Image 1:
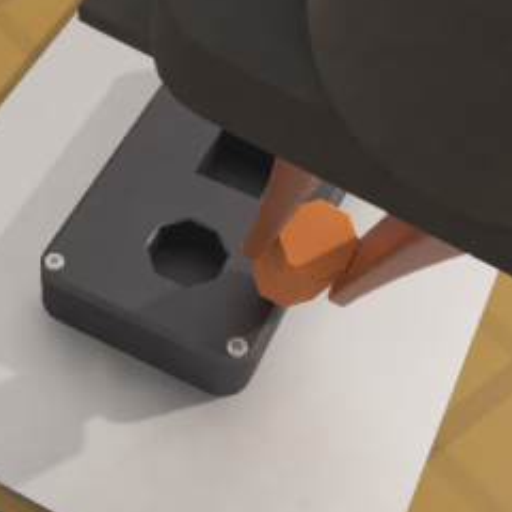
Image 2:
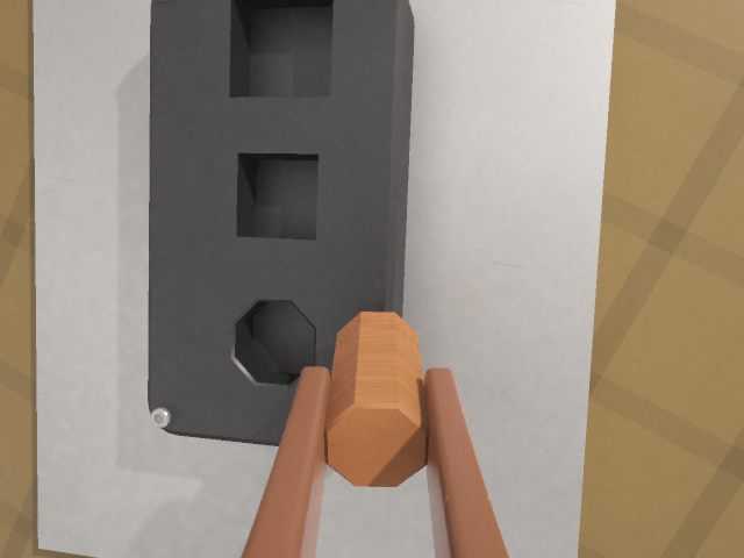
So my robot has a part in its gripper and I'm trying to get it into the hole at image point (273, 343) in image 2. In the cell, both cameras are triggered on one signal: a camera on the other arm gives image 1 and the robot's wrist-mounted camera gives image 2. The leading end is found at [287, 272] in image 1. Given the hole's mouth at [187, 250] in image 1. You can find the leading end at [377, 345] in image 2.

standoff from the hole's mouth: 6 mm
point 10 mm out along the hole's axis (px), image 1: [190, 230]
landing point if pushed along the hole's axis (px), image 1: [283, 284]
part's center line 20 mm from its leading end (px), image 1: [303, 255]

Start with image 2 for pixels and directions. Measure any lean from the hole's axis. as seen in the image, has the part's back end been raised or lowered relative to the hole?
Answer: it's been lowered.

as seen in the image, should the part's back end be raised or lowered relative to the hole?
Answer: it should be raised.

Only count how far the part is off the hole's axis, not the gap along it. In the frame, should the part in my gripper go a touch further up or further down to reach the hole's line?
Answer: down

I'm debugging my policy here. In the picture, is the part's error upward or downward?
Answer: Upward
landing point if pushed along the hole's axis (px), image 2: [381, 341]

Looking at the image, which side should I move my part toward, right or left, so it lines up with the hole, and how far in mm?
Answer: Left, 29 mm

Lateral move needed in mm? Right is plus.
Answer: -29 mm
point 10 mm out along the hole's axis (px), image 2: [258, 351]

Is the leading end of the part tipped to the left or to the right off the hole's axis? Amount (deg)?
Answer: 9.3 degrees left
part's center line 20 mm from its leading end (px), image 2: [376, 393]
